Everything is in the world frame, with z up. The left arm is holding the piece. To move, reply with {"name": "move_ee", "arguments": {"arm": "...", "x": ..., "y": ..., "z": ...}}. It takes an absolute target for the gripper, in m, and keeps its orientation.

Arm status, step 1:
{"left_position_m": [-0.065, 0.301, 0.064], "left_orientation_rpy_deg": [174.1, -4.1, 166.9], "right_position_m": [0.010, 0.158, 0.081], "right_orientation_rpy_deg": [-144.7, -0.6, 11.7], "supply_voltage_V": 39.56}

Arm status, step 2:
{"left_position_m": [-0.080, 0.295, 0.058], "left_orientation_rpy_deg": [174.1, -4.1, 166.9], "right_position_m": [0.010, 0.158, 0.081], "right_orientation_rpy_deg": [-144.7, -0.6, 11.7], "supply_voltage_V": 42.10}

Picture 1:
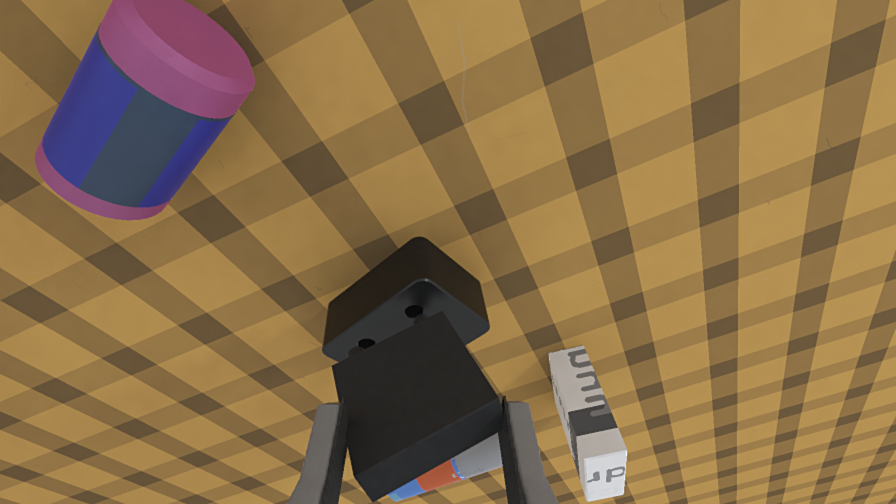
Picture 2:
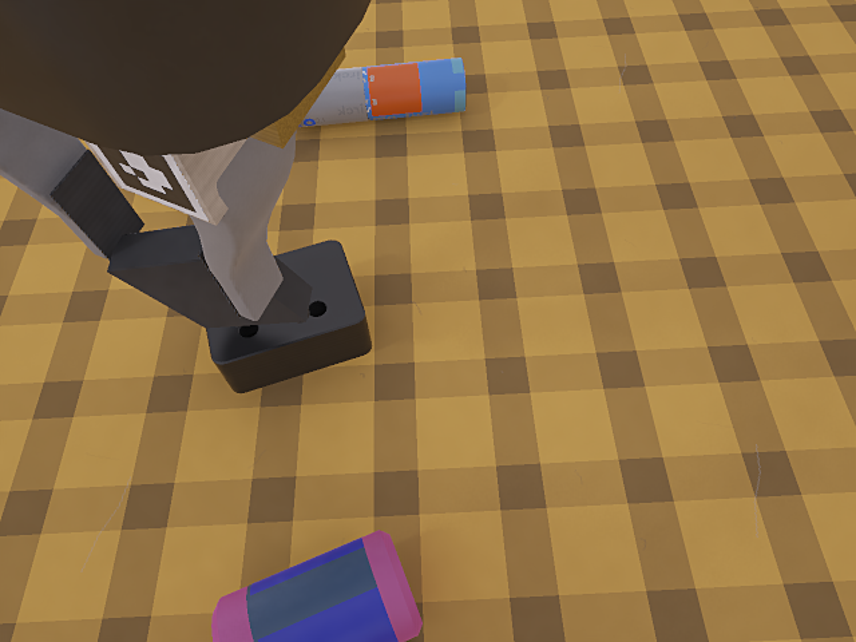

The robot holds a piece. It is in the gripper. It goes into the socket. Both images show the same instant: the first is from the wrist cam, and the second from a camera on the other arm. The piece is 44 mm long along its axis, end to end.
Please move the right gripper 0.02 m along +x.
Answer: {"name": "move_ee", "arguments": {"arm": "right", "x": 0.030, "y": 0.158, "z": 0.081}}
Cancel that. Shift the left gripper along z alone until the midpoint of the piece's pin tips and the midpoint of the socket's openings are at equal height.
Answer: {"name": "move_ee", "arguments": {"arm": "left", "x": -0.080, "y": 0.295, "z": 0.052}}
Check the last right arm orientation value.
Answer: [-144.7, -0.6, 11.7]
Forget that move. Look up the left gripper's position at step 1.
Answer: [-0.065, 0.301, 0.064]
